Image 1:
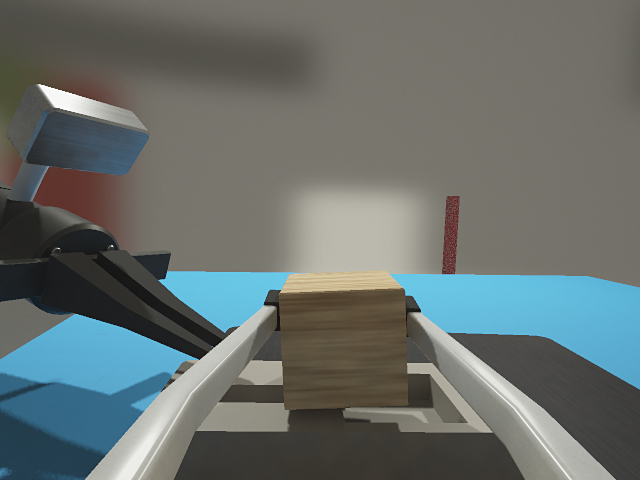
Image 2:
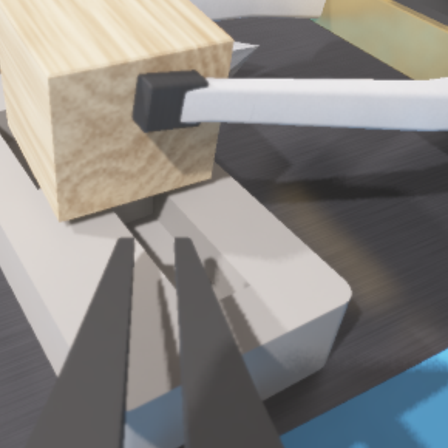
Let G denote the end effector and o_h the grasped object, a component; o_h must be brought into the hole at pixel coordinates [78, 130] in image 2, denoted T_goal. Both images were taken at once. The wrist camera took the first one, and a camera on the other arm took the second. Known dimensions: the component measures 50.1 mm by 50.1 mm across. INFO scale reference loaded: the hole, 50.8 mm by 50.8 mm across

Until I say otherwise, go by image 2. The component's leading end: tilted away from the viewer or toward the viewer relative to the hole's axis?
Away
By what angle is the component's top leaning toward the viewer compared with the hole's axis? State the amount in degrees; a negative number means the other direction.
4
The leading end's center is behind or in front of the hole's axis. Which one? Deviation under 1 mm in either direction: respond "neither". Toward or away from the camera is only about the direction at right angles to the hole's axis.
In front
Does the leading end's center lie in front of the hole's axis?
Yes
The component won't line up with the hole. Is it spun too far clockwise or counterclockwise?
It's spun 4° too far clockwise.
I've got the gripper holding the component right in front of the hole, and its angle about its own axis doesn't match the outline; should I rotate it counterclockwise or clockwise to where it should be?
Rotate it 4° counterclockwise.
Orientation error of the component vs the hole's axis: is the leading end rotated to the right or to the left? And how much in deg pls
1° left
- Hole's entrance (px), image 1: (393, 394)
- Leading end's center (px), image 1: (343, 383)
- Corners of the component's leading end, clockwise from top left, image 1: (294, 365), (388, 361), (406, 405), (286, 410)
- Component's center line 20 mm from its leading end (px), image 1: (341, 340)
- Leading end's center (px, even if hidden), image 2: (106, 151)
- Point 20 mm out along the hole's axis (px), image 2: (74, 79)
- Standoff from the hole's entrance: 5.2 mm
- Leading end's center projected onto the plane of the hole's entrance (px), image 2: (106, 164)
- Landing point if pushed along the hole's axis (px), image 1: (342, 393)
